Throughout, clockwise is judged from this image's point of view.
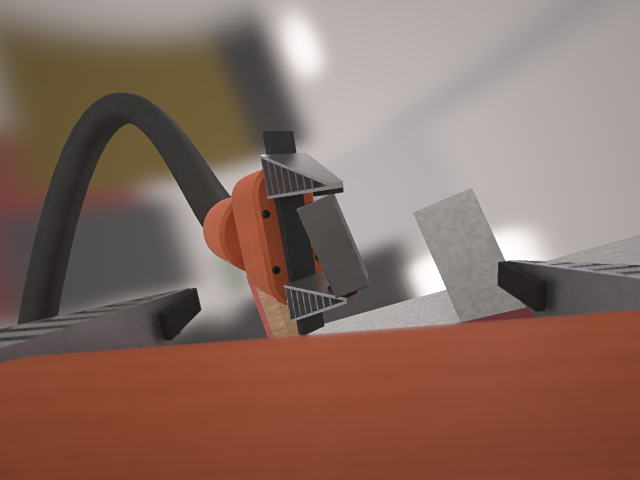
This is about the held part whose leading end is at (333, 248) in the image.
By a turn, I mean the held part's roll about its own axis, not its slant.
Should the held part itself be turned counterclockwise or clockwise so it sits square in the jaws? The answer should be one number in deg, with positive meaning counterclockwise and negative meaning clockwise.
-15
